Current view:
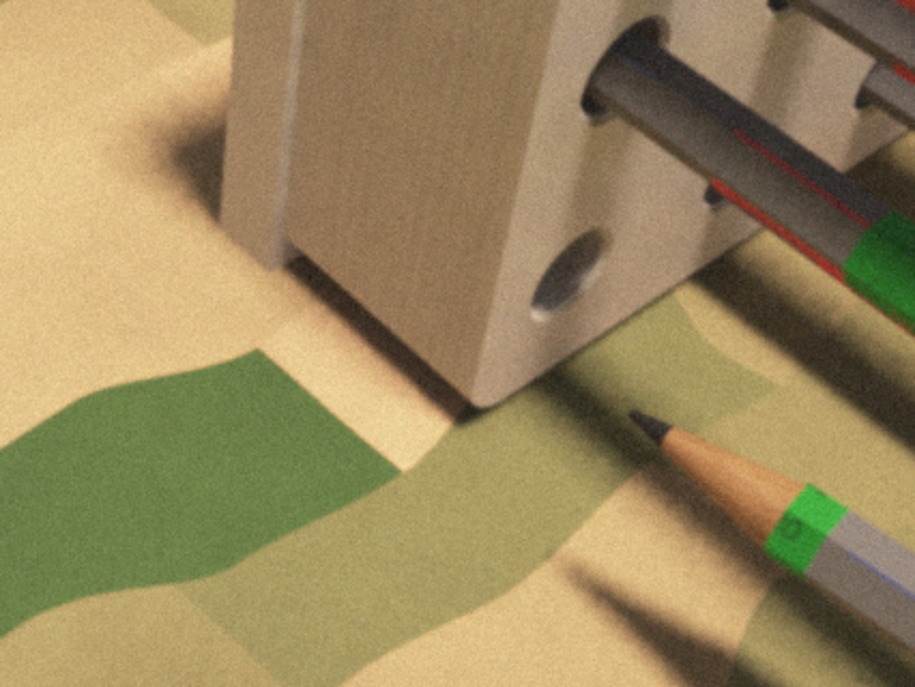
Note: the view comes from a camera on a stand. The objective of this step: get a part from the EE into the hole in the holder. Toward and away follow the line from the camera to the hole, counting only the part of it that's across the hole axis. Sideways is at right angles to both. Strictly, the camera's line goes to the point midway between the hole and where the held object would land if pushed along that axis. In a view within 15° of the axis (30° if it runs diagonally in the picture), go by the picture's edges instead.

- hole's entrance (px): [572, 274]
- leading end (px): [630, 412]
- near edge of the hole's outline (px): [556, 261]
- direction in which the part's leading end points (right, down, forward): [-0.75, -0.51, 0.43]
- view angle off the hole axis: 67 degrees
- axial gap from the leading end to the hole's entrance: 23 mm
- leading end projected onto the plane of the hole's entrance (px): [474, 280]
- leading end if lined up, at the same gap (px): [720, 395]

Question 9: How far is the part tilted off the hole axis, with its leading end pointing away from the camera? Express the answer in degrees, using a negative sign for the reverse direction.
-5

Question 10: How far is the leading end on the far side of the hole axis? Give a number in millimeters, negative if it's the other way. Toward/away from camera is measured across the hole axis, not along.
-20

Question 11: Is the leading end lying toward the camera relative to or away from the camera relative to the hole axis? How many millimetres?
toward, 20 mm

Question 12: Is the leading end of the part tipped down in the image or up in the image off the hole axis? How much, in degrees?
down, 6 degrees

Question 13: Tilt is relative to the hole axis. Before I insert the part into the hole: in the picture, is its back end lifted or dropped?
Lifted

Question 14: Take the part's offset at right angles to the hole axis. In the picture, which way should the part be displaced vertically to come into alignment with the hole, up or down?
Up
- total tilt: 8 degrees
